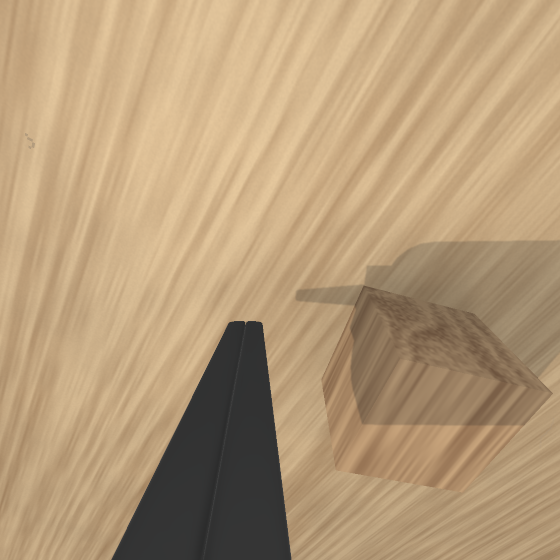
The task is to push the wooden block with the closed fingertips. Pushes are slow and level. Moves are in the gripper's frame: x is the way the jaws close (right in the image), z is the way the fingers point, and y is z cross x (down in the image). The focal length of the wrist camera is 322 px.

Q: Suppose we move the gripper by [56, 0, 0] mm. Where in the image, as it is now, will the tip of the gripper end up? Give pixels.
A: [424, 327]

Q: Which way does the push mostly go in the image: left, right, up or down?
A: right

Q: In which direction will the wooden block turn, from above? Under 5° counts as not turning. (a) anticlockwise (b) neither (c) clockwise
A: c
